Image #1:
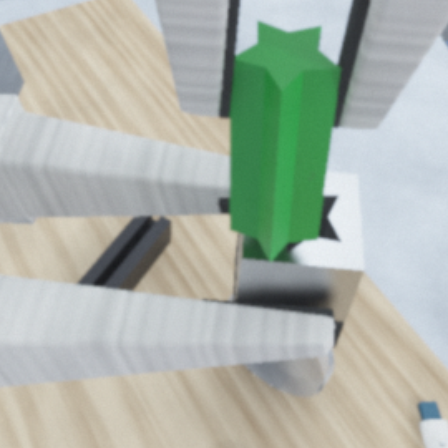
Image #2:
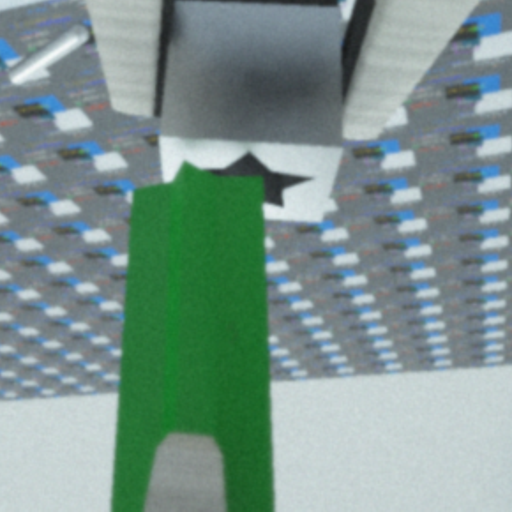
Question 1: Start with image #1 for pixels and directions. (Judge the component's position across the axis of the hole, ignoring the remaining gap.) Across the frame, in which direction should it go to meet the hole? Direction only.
right
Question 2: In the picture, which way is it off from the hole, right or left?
left
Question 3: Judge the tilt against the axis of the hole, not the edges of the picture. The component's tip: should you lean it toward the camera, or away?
away
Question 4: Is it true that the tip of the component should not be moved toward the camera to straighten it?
Yes
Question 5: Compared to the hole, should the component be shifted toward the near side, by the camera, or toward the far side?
Toward the far side, 6.2 mm.
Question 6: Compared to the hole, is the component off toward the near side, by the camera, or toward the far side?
Toward the near side, 6.2 mm.
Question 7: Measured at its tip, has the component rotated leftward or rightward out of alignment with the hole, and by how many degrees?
Rightward, 4°
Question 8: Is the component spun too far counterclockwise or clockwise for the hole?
Counterclockwise
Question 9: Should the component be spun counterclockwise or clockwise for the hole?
Clockwise
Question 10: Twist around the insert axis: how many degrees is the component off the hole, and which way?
14°, counterclockwise
